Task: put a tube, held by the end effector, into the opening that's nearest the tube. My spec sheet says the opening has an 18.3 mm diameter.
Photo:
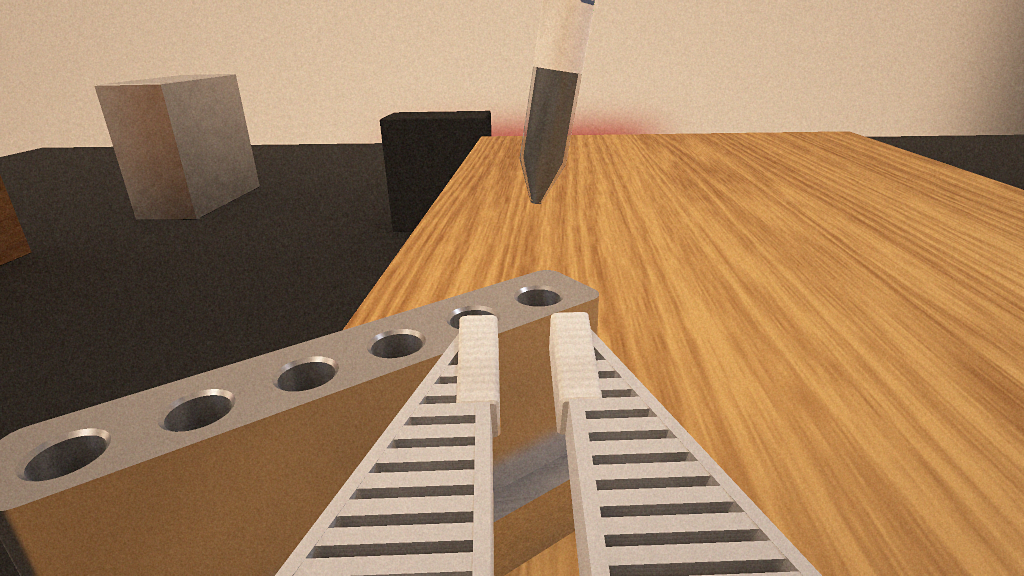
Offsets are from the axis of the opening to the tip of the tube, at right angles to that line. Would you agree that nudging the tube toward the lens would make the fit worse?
Yes
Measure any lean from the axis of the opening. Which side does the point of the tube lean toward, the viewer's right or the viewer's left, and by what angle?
The viewer's left, 9.6°
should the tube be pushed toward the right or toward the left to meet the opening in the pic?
toward the right
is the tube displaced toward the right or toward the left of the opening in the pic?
toward the left
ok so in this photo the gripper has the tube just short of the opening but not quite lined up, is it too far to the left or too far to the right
too far to the left
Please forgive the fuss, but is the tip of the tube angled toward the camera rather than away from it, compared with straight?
Yes
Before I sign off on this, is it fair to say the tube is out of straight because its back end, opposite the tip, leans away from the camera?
Yes
